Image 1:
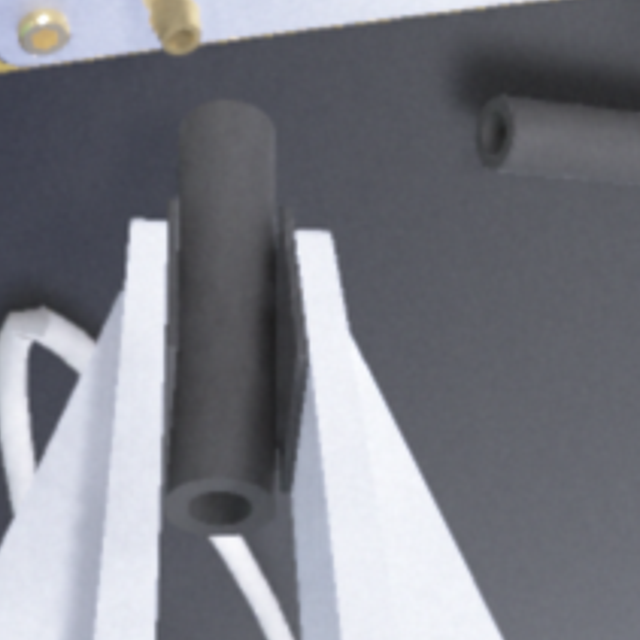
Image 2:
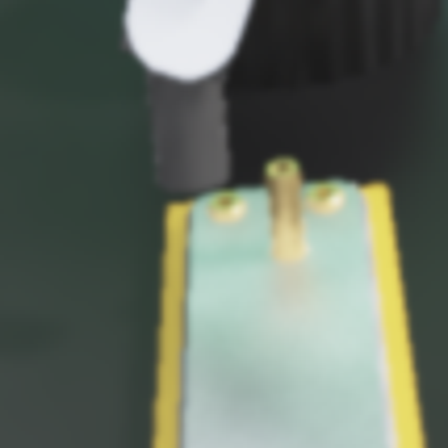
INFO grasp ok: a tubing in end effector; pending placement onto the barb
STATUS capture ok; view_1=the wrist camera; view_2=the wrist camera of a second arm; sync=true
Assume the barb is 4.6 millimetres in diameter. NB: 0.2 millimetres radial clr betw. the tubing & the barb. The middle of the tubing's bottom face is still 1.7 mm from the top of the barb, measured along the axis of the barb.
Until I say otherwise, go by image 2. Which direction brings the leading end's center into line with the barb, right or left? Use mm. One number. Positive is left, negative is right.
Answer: -11

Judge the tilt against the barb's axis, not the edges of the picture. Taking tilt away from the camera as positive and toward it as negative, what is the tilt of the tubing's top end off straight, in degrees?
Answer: +14°

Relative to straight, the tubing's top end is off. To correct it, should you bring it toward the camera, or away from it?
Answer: toward

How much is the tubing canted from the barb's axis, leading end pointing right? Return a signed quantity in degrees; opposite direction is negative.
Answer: -1

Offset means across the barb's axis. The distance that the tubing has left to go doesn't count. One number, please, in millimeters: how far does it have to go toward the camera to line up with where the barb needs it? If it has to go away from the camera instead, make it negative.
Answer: -3 mm

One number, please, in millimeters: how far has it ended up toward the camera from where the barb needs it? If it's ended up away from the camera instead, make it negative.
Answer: +3 mm

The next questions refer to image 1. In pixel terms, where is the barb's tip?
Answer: (181, 39)

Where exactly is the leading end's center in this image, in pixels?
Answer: (226, 131)

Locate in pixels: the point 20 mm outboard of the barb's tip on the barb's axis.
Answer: (237, 214)

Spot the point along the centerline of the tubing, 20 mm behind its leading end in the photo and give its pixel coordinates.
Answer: (224, 308)

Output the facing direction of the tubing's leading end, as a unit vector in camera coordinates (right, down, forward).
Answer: [0.09, -0.76, 0.65]

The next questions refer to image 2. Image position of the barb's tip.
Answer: (282, 168)

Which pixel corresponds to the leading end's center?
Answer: (193, 181)

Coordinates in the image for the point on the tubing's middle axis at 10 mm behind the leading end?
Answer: (185, 98)

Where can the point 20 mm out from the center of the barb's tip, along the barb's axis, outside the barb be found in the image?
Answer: (269, 12)

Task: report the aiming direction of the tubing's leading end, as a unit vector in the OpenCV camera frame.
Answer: [0.10, 0.86, 0.50]

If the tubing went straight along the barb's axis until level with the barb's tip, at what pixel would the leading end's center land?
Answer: (195, 194)

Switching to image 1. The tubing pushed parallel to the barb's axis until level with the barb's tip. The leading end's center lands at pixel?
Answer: (222, 117)
